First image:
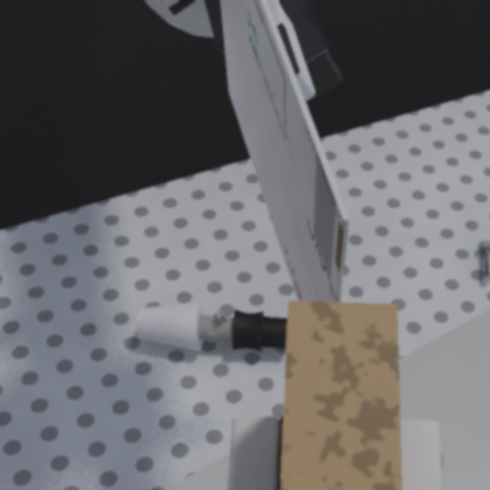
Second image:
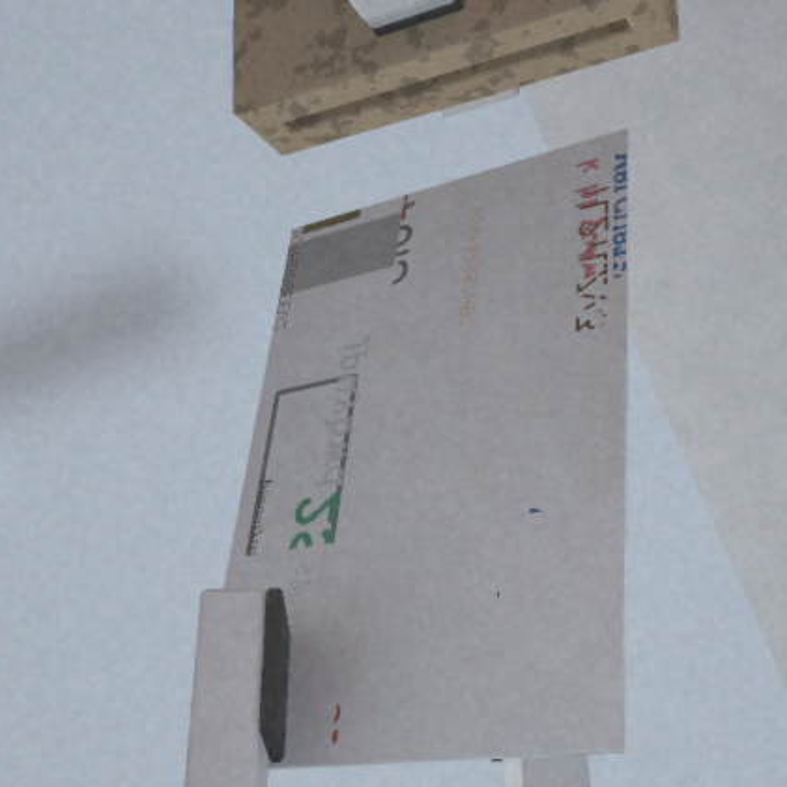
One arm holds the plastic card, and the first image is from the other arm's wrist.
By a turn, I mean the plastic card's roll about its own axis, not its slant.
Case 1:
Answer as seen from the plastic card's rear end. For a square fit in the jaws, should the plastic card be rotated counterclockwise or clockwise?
clockwise
